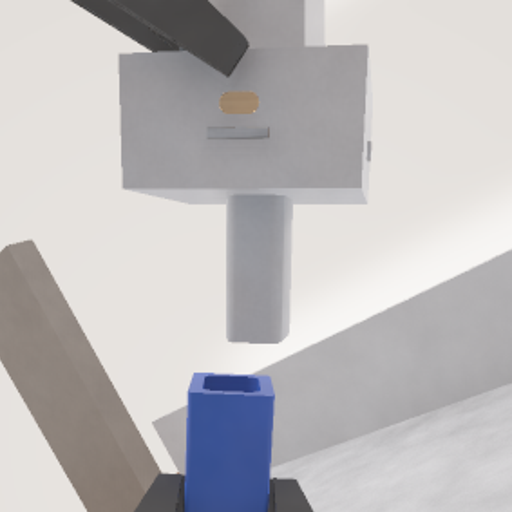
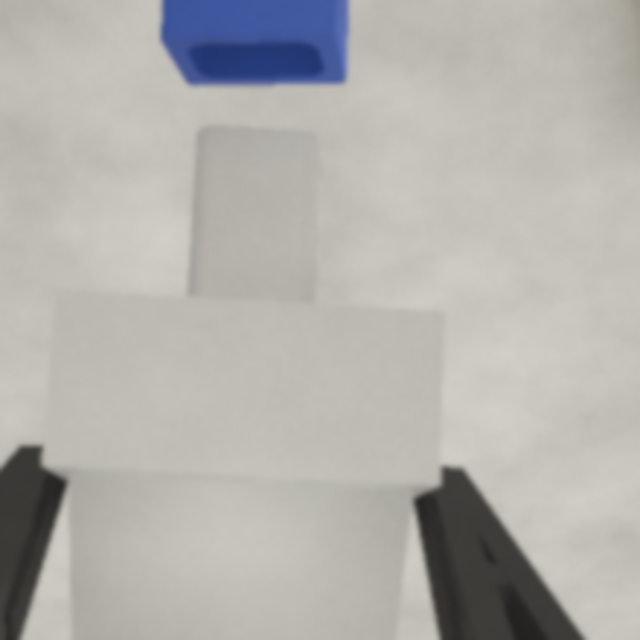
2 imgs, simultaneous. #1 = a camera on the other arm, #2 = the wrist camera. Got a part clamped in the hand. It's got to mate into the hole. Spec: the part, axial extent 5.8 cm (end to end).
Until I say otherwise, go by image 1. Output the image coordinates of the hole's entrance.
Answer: (231, 383)

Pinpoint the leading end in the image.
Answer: (258, 338)

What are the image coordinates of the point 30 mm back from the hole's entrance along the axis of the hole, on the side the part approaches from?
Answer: (239, 198)

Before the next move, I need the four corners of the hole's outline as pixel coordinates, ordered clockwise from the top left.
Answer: (205, 374), (258, 377), (261, 392), (201, 390)

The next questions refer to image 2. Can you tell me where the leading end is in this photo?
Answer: (259, 142)

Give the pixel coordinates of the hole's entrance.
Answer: (256, 61)

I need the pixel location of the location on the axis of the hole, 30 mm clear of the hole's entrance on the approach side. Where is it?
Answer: (244, 327)

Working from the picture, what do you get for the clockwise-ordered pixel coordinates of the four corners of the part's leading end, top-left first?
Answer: (199, 124), (321, 131), (315, 159), (201, 152)

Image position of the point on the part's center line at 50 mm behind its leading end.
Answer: (236, 585)

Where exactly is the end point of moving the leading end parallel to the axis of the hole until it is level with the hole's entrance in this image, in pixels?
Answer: (262, 76)

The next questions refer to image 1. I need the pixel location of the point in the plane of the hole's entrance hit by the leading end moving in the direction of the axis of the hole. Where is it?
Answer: (256, 384)

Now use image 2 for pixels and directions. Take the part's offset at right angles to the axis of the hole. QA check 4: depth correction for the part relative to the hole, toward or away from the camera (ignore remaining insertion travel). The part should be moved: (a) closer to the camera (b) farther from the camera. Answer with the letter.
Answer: a

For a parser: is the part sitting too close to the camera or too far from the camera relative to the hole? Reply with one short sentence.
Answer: It is too far from the camera.

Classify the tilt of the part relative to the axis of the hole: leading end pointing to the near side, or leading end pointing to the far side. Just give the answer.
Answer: Far side

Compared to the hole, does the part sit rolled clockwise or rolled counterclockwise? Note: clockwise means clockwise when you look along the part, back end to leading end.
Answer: Clockwise

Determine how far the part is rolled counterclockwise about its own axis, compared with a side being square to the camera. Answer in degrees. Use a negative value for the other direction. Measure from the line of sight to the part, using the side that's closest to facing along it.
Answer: 0.0

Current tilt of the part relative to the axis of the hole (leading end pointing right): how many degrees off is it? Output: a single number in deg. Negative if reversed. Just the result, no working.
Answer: 0.4

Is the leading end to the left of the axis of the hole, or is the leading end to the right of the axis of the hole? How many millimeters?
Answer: Right, 0.8 mm

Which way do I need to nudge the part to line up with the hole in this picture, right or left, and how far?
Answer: Left, 0.8 mm
